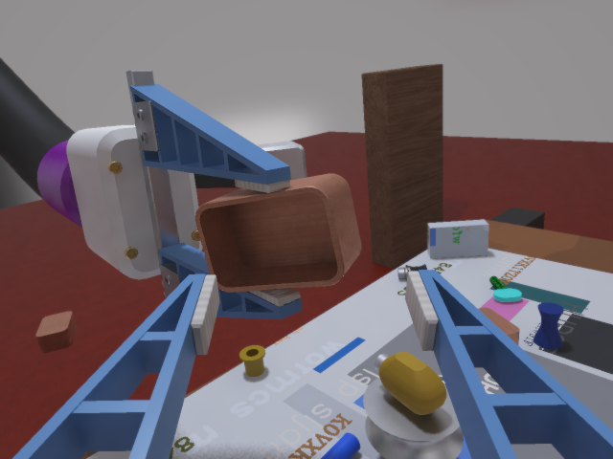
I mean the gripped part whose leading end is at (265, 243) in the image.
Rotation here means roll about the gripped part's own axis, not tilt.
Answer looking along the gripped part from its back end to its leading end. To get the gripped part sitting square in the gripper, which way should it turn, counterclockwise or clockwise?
Counterclockwise
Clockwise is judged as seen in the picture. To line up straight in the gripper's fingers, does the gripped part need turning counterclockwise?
No
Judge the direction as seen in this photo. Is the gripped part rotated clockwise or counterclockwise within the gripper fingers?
Counterclockwise
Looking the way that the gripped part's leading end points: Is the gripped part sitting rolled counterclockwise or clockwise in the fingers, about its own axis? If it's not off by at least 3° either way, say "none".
Clockwise
